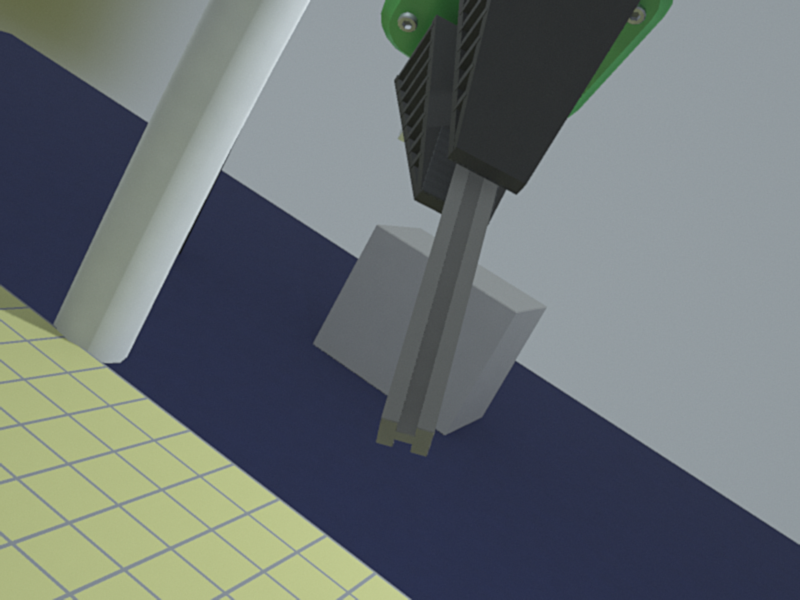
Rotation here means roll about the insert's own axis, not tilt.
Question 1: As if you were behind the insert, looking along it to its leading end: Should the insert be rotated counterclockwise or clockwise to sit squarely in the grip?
counterclockwise
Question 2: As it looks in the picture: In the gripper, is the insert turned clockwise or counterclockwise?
counterclockwise
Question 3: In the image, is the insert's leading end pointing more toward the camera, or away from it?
toward
